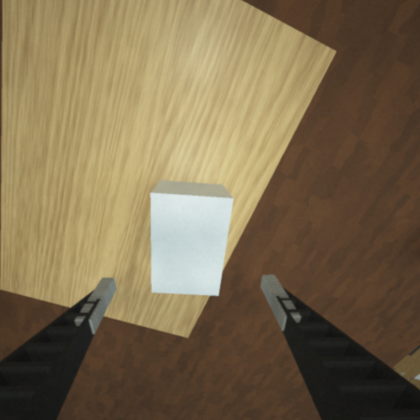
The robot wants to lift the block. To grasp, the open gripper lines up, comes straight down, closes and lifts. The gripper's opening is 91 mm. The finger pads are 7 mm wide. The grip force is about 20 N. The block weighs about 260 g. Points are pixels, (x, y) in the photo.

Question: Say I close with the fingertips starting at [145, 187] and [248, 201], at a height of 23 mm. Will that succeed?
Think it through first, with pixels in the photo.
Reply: Way in: clear.
The fingers overlap it by 30 mm from their tips.
Width at the pads: 60 mm
Once gripped, the pads press on it head-on.
Weight: about 260 g
Center of mass: [188, 236], 40 mm horizontally from the middle of where it's gripped
The pads can hold that.
Answer: Yes.
